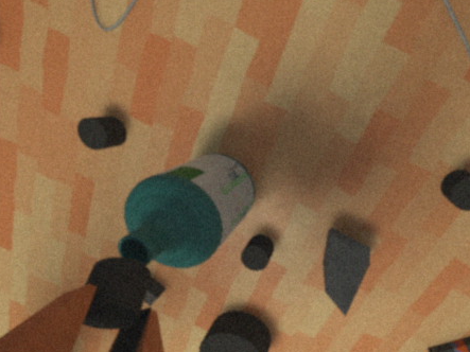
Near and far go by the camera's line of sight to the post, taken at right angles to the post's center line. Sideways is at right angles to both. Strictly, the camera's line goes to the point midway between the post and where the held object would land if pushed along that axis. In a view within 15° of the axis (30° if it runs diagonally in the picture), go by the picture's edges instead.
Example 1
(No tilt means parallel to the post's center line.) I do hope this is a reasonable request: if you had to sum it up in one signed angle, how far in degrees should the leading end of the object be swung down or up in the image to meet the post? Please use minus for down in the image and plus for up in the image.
-28°
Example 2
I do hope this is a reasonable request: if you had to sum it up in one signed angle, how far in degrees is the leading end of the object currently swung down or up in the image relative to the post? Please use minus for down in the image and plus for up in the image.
+28°
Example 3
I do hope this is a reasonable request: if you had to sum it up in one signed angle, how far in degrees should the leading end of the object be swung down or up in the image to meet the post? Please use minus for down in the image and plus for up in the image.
-28°
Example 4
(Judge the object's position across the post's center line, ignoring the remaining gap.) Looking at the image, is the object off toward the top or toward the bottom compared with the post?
It's off toward the bottom of the image.
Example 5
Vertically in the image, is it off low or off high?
Low
